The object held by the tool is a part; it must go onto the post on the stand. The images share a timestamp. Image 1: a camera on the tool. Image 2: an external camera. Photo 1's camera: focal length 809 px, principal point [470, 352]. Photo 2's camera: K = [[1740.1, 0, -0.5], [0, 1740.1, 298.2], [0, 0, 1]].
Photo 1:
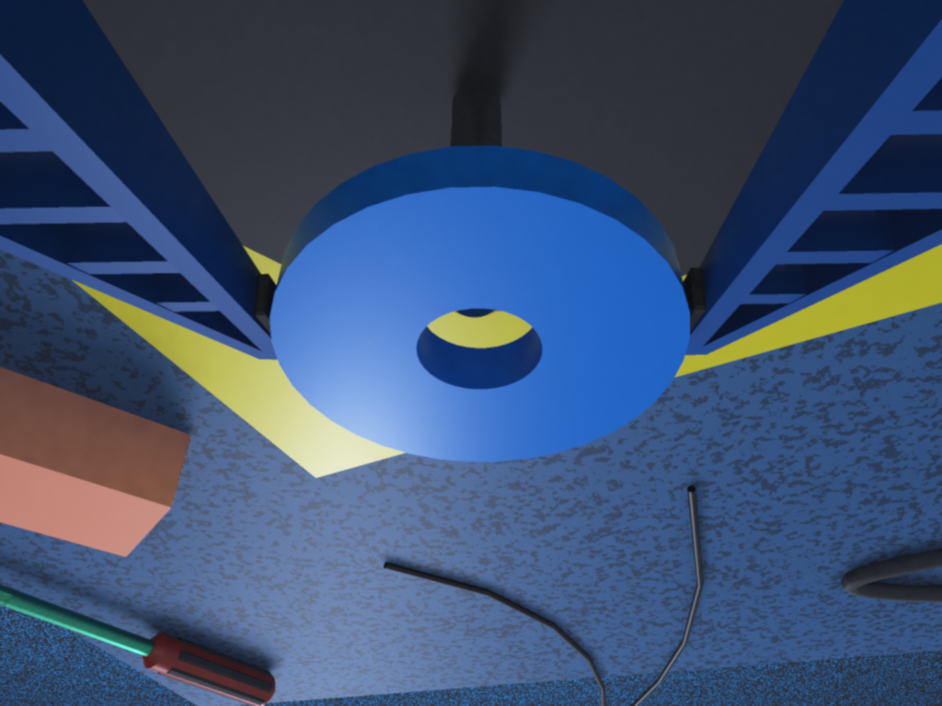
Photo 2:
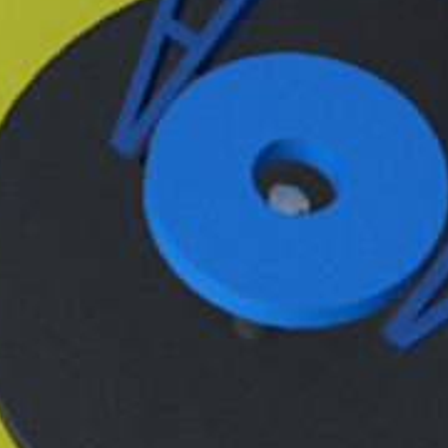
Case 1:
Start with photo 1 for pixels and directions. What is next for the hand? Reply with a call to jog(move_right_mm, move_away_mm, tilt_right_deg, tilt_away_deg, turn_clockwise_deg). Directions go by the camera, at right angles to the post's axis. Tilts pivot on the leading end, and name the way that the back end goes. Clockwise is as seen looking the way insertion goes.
jog(-0.7, 0.2, 0, 0, 0)
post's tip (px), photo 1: [474, 302]
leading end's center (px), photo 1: [479, 309]
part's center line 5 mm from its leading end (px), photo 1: [479, 339]
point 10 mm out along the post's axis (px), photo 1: [473, 364]
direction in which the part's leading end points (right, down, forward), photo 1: [0.01, -0.77, 0.64]
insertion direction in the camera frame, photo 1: [0.01, -0.76, 0.64]
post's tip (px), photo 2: [286, 200]
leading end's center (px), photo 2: [291, 197]
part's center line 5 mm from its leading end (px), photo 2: [295, 181]
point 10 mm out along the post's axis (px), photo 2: [295, 167]
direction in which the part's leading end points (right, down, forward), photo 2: [0.01, 0.48, 0.88]
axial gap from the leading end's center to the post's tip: 1.3 mm
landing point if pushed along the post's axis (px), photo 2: [290, 202]
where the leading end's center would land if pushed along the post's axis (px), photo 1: [479, 301]
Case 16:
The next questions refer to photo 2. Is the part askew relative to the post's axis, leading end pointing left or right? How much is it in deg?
0°
